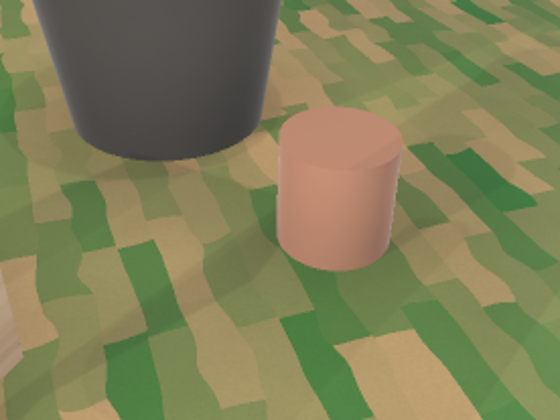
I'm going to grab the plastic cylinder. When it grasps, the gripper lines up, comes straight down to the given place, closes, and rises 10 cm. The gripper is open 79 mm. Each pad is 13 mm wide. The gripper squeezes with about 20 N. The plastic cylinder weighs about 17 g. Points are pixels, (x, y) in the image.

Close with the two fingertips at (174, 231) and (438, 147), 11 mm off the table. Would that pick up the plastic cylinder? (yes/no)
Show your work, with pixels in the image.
Way in: clear.
The fingers overlap it by 18 mm from their tips.
Width at the pads: 28 mm
Once gripped, the pads press on it head-on.
Weight: about 17 g
Center of mass: (336, 186), 7 mm horizontally from the middle of where it's gripped
The pads can hold that.
Answer: yes
